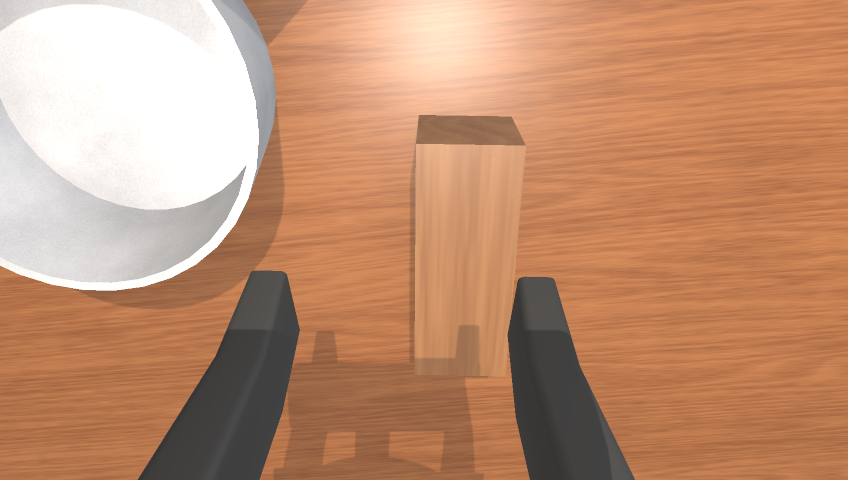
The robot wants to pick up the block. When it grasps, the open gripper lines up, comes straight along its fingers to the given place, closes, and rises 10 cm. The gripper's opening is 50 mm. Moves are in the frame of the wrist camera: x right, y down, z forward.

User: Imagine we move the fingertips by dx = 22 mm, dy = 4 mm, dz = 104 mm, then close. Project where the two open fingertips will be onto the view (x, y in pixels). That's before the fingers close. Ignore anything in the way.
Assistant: [405, 284] and [528, 287]

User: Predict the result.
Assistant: It's held firmly, and lifts cleanly.
